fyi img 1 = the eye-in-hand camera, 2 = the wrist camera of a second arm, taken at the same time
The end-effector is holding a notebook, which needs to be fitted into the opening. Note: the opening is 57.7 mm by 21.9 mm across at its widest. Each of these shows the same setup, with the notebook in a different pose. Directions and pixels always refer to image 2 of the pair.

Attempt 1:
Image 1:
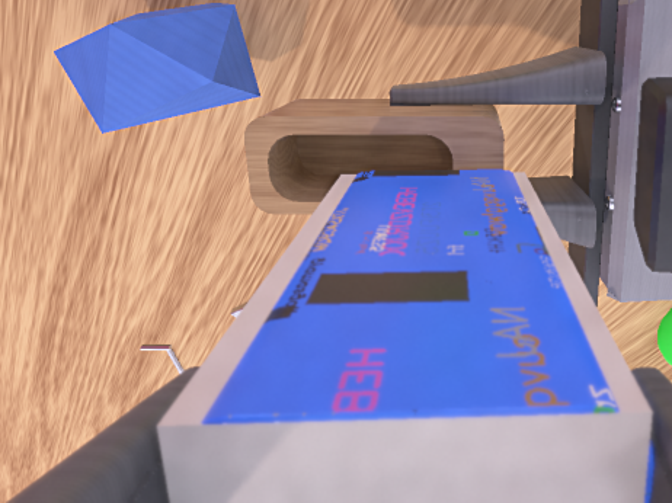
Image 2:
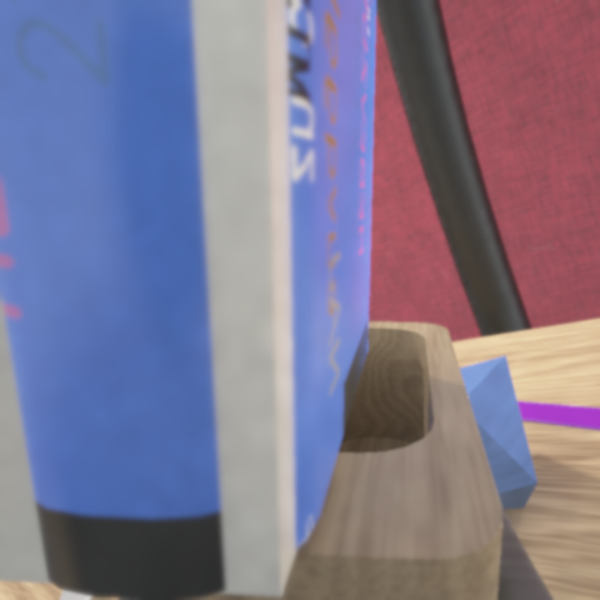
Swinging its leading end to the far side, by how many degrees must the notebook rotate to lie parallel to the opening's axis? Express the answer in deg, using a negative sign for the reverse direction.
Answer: -2

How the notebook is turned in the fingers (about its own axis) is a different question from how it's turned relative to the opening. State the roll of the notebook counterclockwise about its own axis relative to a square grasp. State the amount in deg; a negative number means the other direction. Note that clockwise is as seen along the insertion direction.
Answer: 0
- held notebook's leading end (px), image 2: (268, 402)

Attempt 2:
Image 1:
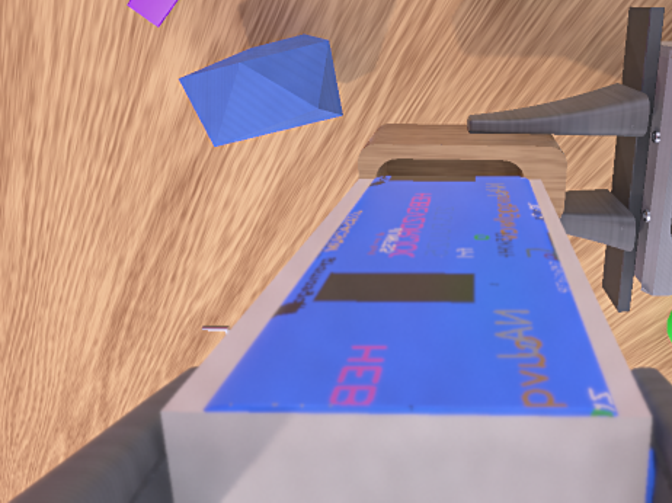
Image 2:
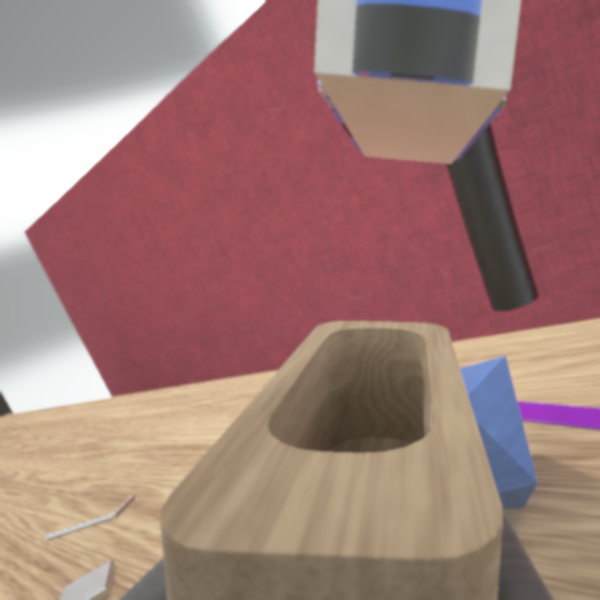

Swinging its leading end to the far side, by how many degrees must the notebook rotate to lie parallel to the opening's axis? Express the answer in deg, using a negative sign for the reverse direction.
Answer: 1

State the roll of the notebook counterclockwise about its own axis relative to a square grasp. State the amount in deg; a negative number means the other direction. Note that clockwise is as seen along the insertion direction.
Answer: 0
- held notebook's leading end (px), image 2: (409, 135)

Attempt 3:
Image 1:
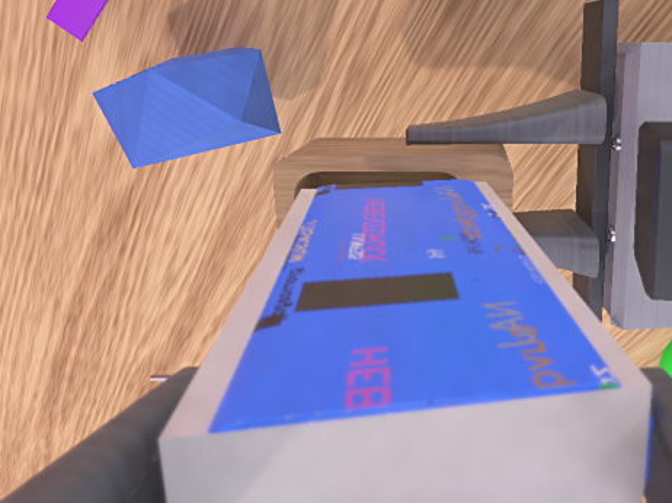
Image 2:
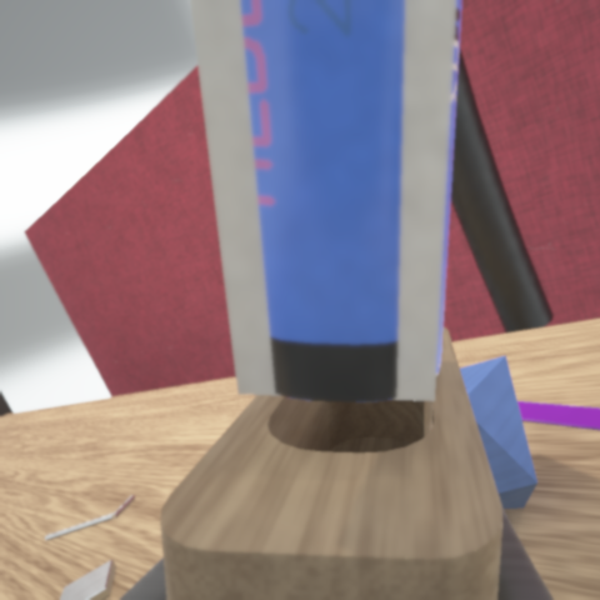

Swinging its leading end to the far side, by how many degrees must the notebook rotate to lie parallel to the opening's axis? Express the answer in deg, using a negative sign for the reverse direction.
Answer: -10

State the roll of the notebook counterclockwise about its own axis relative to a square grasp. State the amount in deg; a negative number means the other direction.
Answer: 0
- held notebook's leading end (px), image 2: (365, 299)

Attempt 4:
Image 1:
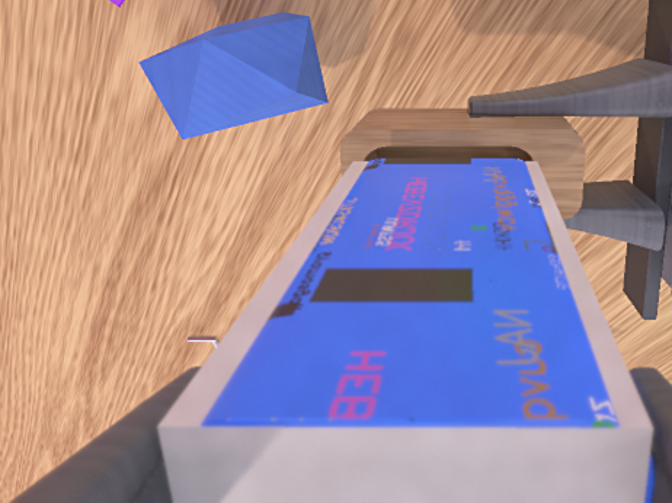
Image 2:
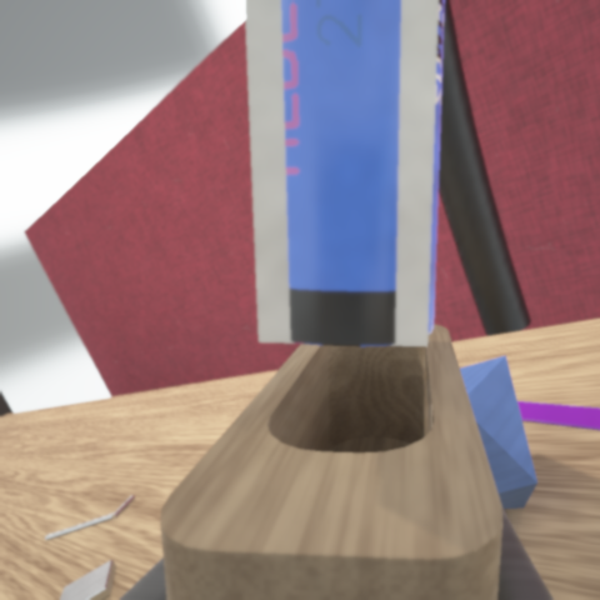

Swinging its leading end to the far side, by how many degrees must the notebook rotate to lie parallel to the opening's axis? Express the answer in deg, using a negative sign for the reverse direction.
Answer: 0

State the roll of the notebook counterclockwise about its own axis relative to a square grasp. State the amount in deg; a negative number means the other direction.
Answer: 0
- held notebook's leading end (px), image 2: (367, 299)
